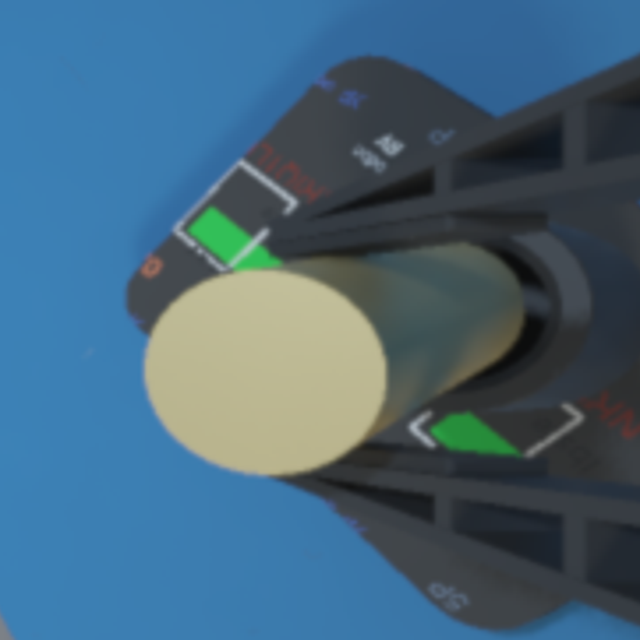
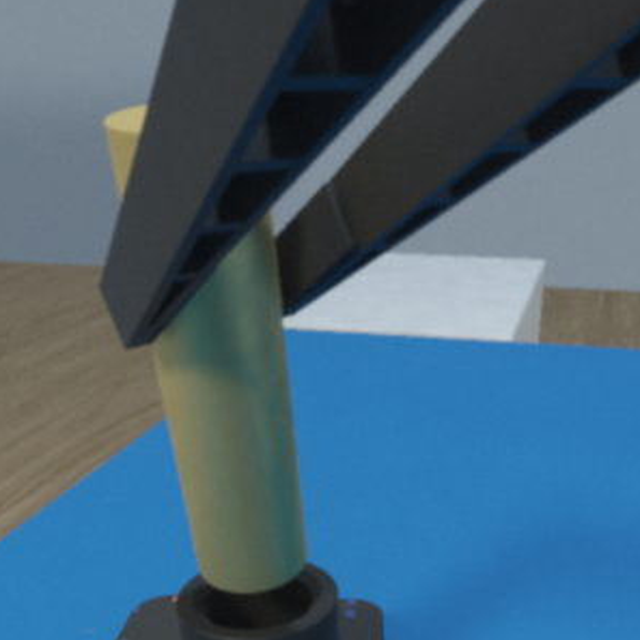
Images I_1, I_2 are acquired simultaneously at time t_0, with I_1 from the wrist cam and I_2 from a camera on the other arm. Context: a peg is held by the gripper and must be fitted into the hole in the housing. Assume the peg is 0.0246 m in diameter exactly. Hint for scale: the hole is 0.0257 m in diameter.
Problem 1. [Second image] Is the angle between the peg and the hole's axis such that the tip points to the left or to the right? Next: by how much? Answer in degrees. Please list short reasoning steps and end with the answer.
Tip at (253, 557)
50 mm back along its center line: (220, 350)
If it were straight, that would be at (231, 336)
The difference has a component of 12.1 px to the left
At about 5.27 px/mm, that's 12.1 / 5.27 = 2.3 mm
Its rear end leans asin(2.3 / 50) = 3° that way, so its tip points to the right
Answer: right, 3°

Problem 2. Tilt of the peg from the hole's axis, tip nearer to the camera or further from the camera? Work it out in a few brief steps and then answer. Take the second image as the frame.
If it were straight, the peg would be seen about 61° from end-on
It's seen about 53° from end-on
Its rear end leans 61 - 53 = 8° nearer to the camera, so its tip points further from the camera
Answer: further
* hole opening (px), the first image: (449, 310)
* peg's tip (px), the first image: (428, 309)
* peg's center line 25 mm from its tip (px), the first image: (392, 323)
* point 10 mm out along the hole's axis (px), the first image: (428, 309)
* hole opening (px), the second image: (257, 594)
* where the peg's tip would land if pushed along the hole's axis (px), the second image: (257, 594)
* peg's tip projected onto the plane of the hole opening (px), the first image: (448, 311)

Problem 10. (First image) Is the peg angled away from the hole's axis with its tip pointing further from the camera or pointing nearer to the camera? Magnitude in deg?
further, 7°

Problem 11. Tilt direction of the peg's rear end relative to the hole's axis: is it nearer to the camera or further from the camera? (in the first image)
nearer

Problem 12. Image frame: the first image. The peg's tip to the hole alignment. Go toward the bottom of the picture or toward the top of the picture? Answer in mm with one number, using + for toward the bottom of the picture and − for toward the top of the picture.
-0.1

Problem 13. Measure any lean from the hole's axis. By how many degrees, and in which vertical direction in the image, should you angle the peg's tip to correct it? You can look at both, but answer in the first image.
6° down

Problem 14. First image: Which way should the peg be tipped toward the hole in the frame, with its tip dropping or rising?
dropping
